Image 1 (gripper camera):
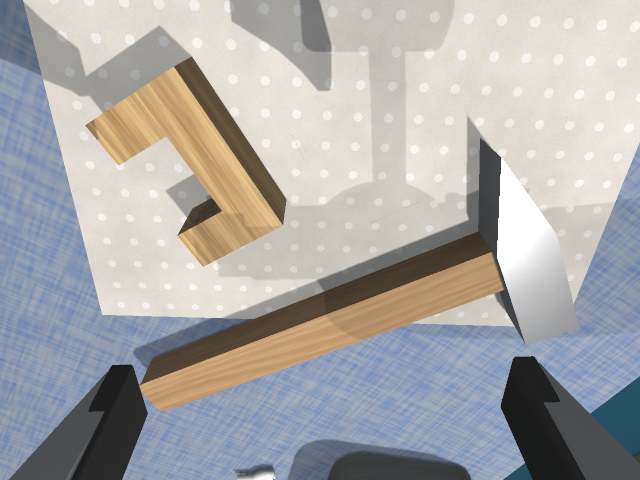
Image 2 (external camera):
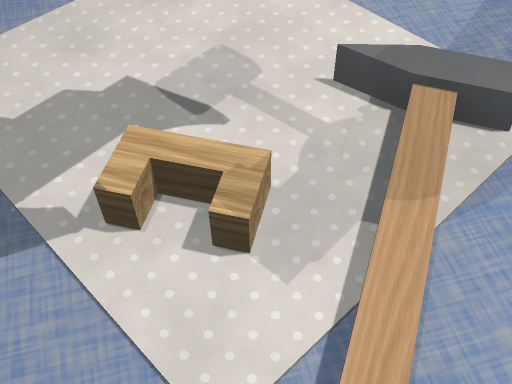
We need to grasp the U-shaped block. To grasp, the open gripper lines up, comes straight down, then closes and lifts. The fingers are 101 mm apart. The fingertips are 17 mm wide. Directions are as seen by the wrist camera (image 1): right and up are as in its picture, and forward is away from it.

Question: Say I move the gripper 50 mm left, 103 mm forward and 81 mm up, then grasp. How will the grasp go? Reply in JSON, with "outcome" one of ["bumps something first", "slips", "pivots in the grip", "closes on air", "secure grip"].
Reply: {"outcome": "secure grip"}
